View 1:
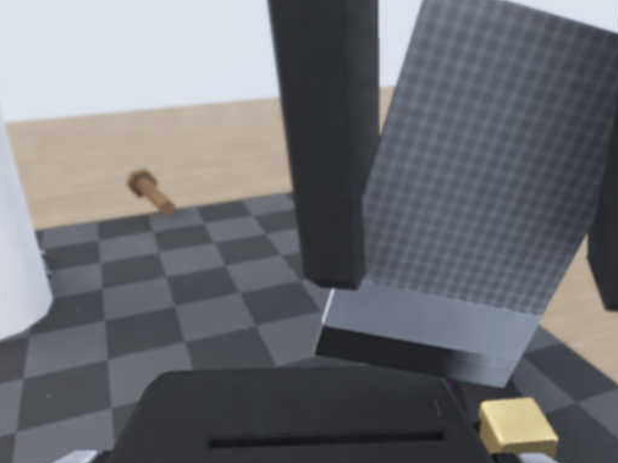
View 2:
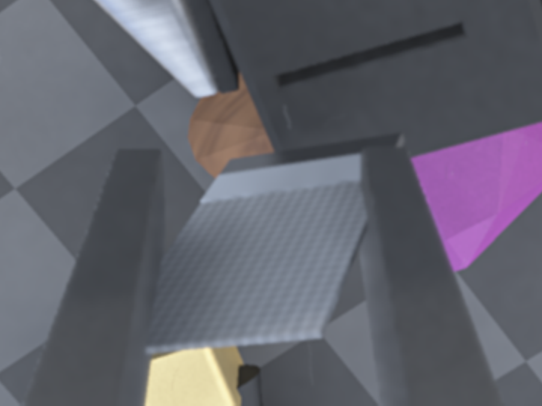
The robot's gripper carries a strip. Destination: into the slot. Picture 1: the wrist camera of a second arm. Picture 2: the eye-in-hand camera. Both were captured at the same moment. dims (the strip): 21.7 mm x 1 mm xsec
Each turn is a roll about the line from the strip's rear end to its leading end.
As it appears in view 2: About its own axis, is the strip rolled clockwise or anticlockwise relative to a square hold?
Anticlockwise

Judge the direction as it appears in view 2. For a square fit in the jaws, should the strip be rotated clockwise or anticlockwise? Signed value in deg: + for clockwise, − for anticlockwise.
18
